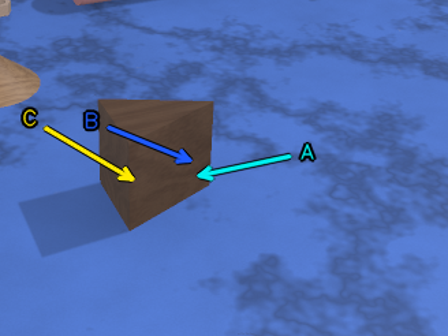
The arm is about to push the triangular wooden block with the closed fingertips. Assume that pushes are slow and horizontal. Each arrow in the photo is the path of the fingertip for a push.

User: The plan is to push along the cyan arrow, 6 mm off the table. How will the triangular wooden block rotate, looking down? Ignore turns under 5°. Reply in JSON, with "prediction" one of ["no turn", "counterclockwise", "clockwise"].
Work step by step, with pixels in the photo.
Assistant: The push goes from (289, 156) to (199, 175).
In the photo, it goes mostly left.
The center of mass is at (147, 157). Projected to the push's height, it's at (146, 187).
The push's line passes through the center of mass.
Pushing left, through the center of mass, slides it with almost no turn.
Answer: {"prediction": "no turn"}
